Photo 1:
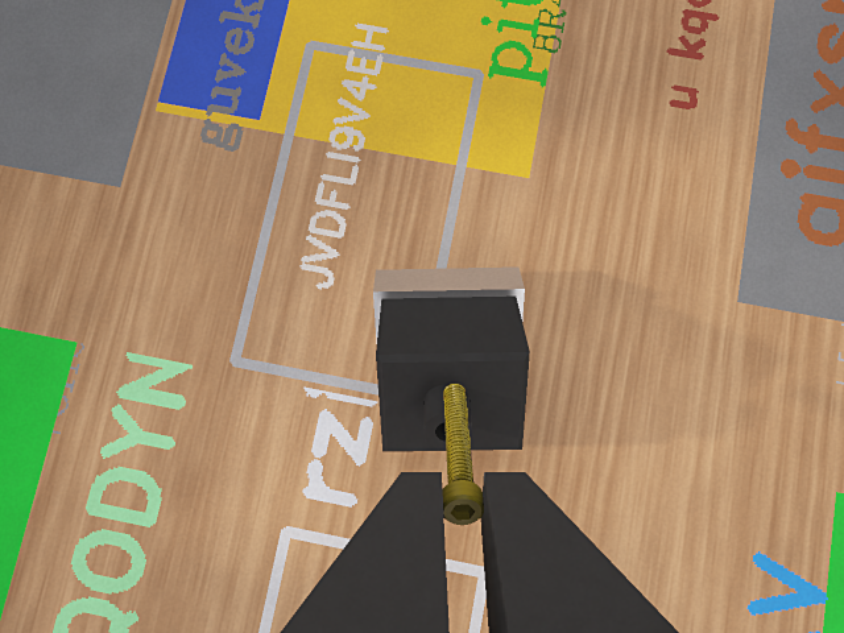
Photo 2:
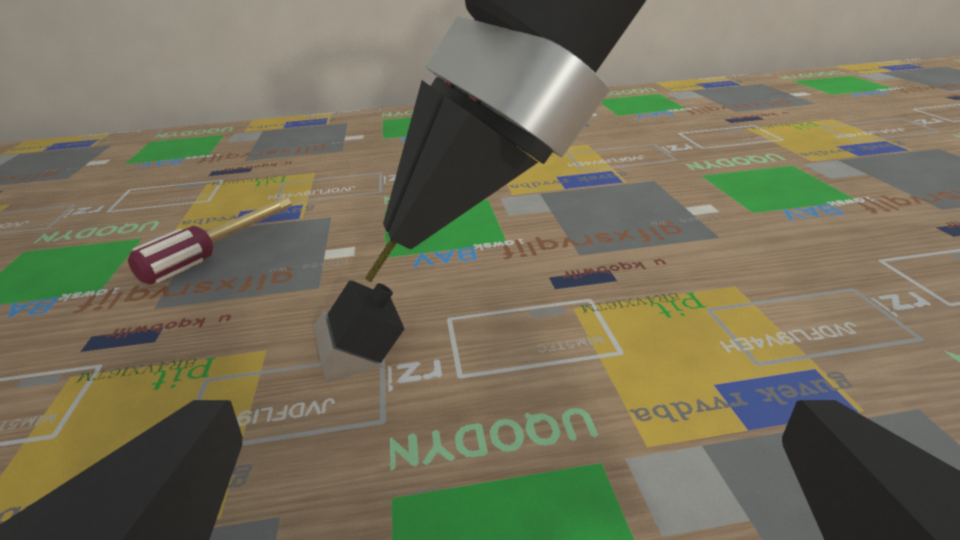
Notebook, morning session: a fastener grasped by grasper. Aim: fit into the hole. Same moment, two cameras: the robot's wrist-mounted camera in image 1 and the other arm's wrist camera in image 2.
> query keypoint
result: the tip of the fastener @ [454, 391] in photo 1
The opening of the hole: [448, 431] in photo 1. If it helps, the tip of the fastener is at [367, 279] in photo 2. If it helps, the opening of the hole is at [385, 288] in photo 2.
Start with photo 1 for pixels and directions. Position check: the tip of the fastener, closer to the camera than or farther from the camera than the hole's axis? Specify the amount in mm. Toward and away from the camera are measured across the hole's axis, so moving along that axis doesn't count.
Closer, 9.4 mm
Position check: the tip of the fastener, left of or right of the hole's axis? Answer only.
Right
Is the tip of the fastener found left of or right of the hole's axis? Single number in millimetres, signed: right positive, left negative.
1.6
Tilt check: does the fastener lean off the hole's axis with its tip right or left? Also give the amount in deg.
0°
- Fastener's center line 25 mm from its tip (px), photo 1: [461, 497]
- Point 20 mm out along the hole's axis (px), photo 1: [452, 515]
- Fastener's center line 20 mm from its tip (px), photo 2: [390, 245]
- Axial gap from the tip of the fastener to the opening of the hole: 0.2 mm
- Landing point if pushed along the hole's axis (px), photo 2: [367, 280]
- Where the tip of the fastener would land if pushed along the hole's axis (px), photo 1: [454, 391]
